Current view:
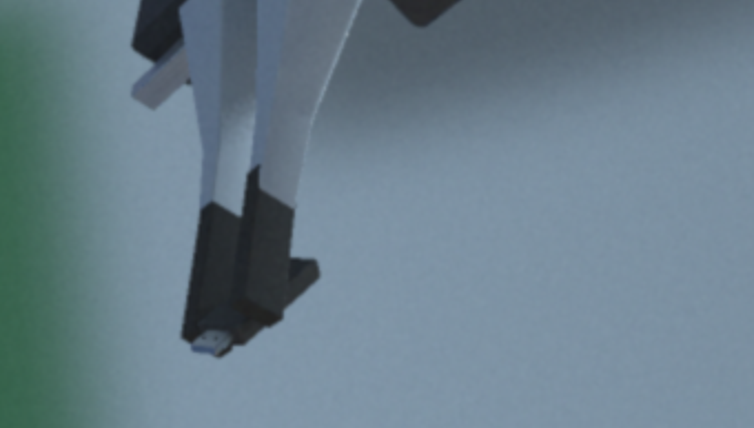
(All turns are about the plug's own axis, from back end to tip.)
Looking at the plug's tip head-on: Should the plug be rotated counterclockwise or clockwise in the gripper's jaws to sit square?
Counterclockwise
